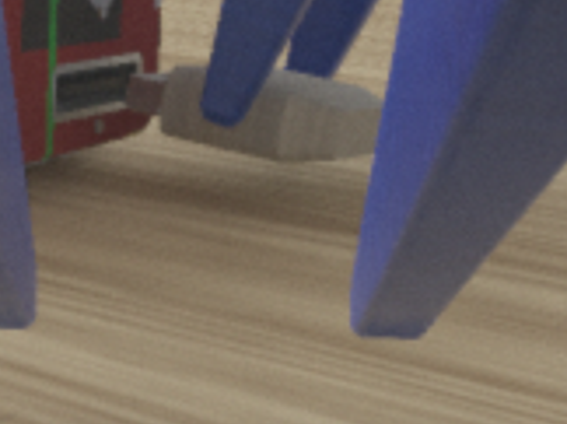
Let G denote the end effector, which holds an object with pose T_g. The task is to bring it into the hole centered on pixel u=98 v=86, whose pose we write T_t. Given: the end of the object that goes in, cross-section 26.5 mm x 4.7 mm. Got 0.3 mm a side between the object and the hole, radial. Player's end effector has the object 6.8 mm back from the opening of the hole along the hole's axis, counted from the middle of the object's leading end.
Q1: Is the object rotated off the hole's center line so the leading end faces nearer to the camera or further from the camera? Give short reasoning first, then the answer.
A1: Leading end at (168, 88)
20 mm back along its center line: (298, 117)
If it were straight, that would be at (303, 99)
The difference has a component of 2.5 px nearer to the camera
At about 2.26 px/mm, that's 2.5 / 2.26 = 1.1 mm
Its tail end leans asin(1.1 / 20) = 3° that way, so its leading end points further from the camera
Answer: Further
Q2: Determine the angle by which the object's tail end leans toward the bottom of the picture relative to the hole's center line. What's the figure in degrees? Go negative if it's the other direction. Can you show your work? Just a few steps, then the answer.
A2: Leading end at (168, 88)
20 mm back along its center line: (298, 117)
If it were straight, that would be at (303, 99)
The difference has a component of 18.6 px toward the bottom of the picture
At about 7.35 px/mm, that's 18.6 / 7.35 = 2.5 mm
Its tail end leans asin(2.5 / 20) = 7° that way, so its leading end points toward the top of the picture
Answer: 7
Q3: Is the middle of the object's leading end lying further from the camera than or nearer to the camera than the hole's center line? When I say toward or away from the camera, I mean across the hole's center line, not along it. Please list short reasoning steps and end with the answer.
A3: Leading end at (168, 88), hole at (98, 86)
Gap along the axis ≈ 6.8 mm
Pushed straight in, it lands at (124, 85)
Its miss has a component of 25.9 px further from the camera
Scale that way ≈ 2.88 px/mm
Offset = 25.9 / 2.88 = 9.0 mm
Answer: Further
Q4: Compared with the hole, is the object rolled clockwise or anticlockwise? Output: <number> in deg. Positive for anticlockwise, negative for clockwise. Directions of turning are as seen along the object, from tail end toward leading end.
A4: -3
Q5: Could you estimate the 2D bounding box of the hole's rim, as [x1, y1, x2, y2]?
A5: [55, 60, 138, 114]
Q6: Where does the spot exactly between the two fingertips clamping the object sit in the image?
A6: (258, 116)
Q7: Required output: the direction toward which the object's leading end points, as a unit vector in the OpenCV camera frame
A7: [-0.88, -0.24, 0.40]
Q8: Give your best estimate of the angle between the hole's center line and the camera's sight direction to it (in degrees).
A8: 66
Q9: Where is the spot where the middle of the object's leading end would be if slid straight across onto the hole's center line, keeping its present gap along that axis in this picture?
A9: (143, 90)
